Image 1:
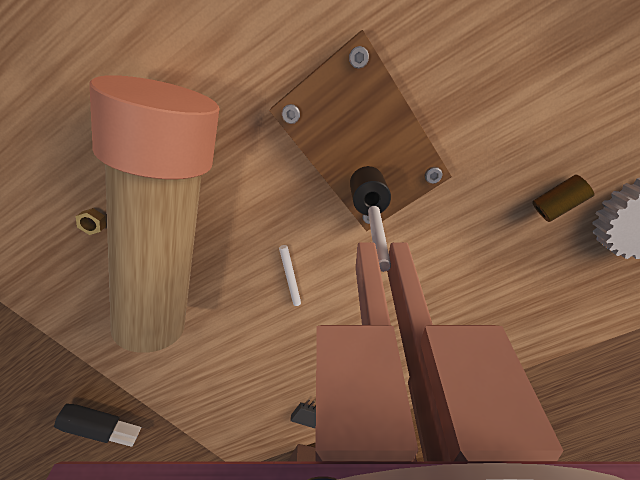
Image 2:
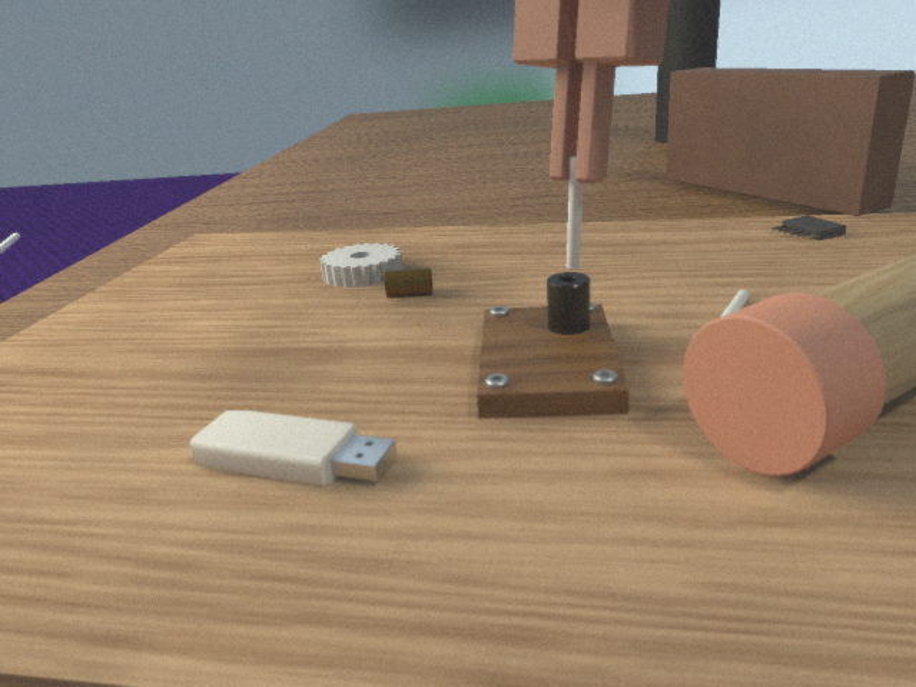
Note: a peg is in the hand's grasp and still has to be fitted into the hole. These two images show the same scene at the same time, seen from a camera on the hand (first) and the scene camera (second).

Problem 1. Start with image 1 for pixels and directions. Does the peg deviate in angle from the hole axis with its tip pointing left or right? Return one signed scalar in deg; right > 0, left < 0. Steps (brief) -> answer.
Tip at (373, 210)
30 mm back along its center line: (382, 257)
If it were straight, that would be at (388, 257)
The difference has a component of 5.7 px left
At about 3.63 px/mm, that's 5.7 / 3.63 = 1.6 mm
Its tail end leans asin(1.6 / 30) = 3° that way, so its tip points right
Answer: 3
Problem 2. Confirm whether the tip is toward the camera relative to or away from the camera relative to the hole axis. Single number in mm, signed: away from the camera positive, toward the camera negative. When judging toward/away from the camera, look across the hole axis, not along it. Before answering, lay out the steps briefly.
Image 1: tip at (373, 210), hole at (372, 199)
Image 2: tip at (572, 268), hole at (568, 278)
Let g be the gap along the axis, d the offset away from image 1's camera, and s the offset to the right in image 1
s ≈ -0.6 mm
In image 1 it looks 3.9 mm out along the axis: 0.43 g + 0.9 d + 0.01 s = 3.9
In image 2 it looks 3.3 mm out along the axis: 0.94 g + 0.32 d + 0.08 s = 3.3
Solving: g = 2.5 mm, d = 3.2 mm
Answer: 3.2
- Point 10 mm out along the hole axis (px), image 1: (376, 211)
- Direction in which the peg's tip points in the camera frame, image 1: [0.06, -0.51, 0.86]
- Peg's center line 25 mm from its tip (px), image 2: (575, 188)
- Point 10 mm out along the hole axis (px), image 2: (567, 247)
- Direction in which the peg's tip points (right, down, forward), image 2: [0.03, 0.90, 0.44]
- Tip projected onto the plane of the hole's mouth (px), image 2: (572, 275)
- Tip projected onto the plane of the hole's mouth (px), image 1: (372, 207)
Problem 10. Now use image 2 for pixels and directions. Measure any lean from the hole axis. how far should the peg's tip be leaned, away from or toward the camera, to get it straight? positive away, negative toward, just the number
-2°
